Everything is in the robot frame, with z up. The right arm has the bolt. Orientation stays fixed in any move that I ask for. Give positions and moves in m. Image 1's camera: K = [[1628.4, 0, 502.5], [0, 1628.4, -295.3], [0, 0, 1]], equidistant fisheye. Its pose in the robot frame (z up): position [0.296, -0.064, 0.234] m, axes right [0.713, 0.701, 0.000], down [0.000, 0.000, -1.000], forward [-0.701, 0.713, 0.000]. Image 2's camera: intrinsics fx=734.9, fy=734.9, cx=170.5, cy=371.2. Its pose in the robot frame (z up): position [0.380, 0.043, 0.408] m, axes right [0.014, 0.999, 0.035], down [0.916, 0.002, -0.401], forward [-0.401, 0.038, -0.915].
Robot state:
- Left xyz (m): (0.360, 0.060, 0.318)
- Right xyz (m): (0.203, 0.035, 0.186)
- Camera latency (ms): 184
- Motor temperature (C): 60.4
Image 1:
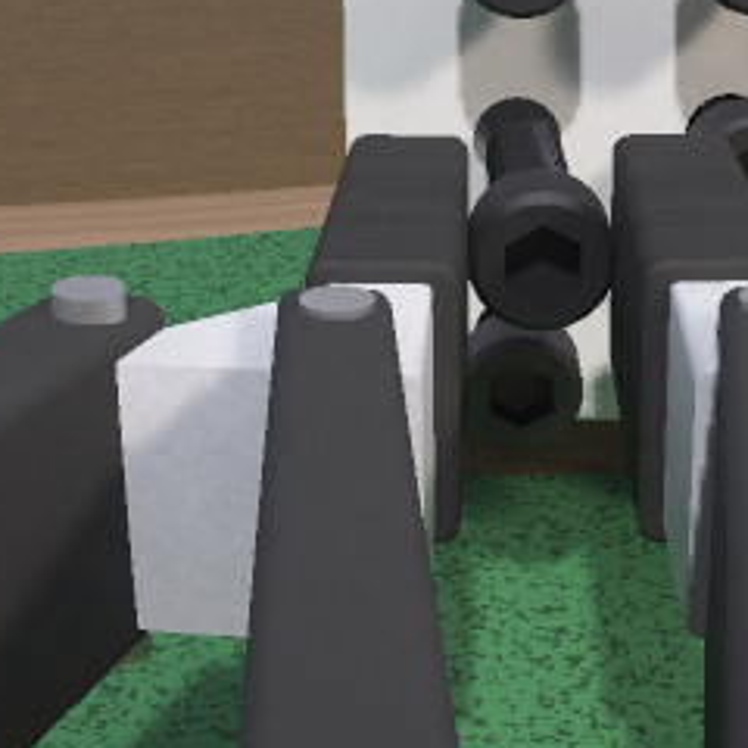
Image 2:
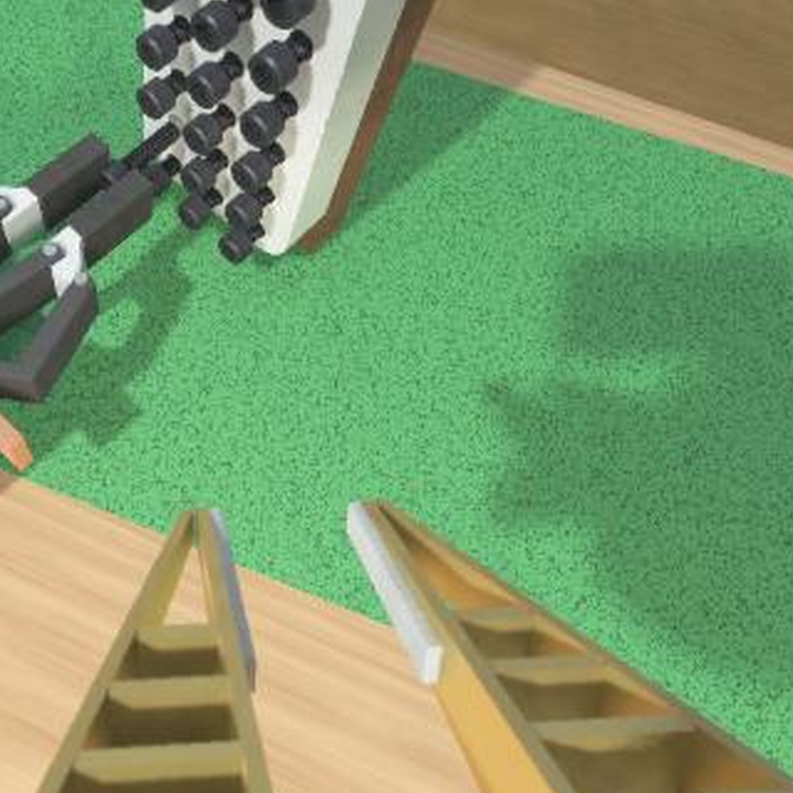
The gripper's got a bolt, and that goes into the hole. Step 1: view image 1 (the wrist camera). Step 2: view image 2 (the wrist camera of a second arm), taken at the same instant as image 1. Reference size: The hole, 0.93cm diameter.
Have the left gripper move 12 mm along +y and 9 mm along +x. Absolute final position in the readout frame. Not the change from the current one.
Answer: (0.369, 0.072, 0.318)
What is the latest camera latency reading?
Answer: 184 ms
